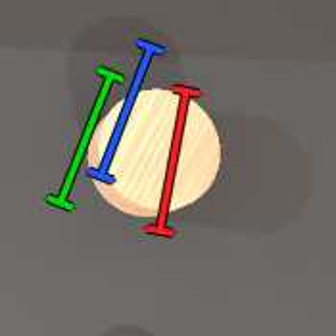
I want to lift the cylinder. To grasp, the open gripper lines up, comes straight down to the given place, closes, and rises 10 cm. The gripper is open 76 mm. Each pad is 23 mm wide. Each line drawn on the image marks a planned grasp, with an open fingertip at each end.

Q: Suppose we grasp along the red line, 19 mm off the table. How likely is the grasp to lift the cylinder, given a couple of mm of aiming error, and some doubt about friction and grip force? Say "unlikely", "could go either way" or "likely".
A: likely
